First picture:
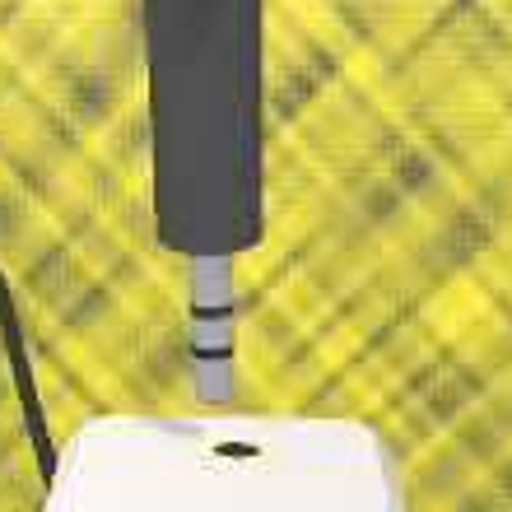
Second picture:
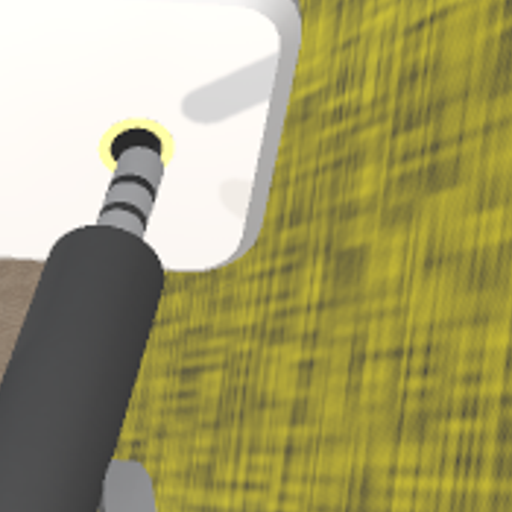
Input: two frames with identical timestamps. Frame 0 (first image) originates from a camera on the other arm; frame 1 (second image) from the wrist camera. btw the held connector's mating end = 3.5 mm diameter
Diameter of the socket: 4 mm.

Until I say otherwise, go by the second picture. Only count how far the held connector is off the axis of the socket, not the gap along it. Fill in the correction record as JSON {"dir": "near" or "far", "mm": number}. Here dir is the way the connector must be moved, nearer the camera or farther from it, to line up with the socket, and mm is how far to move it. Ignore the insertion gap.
{"dir": "far", "mm": 1.9}
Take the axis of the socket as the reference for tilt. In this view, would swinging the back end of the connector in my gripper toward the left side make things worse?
Yes
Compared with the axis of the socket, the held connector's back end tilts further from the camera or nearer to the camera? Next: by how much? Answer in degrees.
4° nearer
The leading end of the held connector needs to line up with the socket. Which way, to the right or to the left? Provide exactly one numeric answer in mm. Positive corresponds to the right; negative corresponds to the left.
-0.4
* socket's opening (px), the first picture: [237, 450]
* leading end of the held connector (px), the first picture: [214, 397]
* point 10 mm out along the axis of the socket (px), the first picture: [239, 330]
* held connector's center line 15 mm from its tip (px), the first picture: [209, 221]
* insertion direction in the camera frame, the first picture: [-0.02, 0.89, 0.45]
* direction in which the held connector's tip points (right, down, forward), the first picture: [0.02, 0.78, 0.62]
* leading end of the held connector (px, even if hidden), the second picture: [142, 162]
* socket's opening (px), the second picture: [136, 148]
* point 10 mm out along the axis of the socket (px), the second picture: [137, 230]
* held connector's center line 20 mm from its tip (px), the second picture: [87, 325]
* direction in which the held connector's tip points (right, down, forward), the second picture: [0.33, -0.63, 0.71]
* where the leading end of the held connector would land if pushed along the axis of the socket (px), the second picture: [141, 127]
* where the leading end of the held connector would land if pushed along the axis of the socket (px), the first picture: [213, 449]
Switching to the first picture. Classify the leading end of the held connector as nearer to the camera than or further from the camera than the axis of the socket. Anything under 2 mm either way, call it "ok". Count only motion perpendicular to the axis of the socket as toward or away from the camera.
ok
